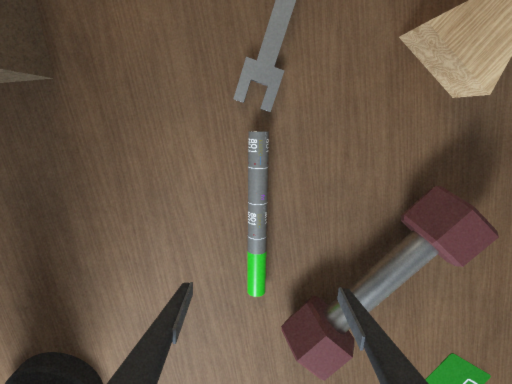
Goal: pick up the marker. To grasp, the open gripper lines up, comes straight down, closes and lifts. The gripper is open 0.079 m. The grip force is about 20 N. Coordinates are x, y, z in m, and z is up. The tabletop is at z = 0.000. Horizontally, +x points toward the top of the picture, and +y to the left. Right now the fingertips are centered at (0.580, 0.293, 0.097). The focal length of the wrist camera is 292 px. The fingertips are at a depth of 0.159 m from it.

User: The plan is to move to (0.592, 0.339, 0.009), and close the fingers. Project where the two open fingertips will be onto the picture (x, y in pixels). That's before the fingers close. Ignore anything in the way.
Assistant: (158, 213) and (254, 217)

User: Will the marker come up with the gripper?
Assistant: No
